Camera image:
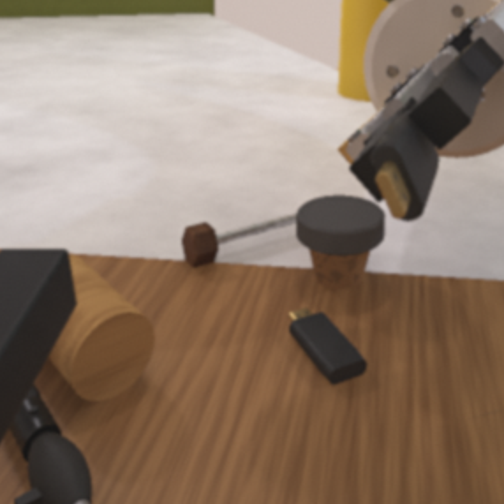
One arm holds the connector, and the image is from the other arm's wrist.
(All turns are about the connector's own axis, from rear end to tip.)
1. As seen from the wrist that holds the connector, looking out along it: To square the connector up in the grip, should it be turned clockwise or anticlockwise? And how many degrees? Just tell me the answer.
clockwise, 19°
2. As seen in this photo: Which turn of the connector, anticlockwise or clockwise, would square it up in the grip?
anticlockwise
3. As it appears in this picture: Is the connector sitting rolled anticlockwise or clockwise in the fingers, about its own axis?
clockwise
